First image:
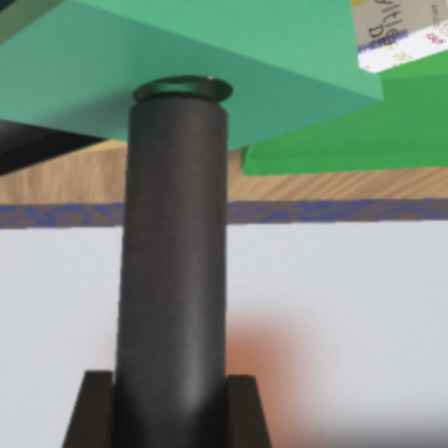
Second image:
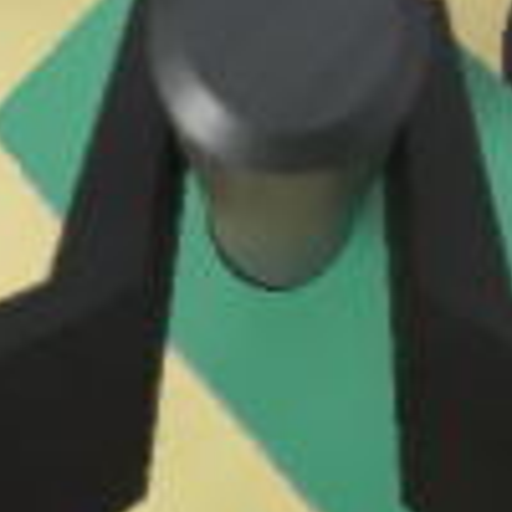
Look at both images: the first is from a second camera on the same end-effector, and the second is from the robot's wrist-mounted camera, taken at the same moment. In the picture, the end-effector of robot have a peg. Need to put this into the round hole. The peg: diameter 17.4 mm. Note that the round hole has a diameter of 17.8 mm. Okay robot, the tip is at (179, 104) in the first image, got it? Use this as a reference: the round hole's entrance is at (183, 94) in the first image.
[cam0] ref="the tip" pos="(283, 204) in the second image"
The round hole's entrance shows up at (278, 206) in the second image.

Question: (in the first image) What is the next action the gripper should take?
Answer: Swing the peg's back end 5 deg right, pivoting on its tip. Move the peg 0.8 mm right. Then guide it straight in.
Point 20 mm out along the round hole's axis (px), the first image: (189, 205)
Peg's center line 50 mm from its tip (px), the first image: (169, 408)
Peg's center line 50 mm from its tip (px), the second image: (286, 133)
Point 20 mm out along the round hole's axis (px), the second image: (263, 183)
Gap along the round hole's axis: 1.8 mm
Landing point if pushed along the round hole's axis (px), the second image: (285, 206)
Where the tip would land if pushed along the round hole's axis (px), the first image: (178, 94)
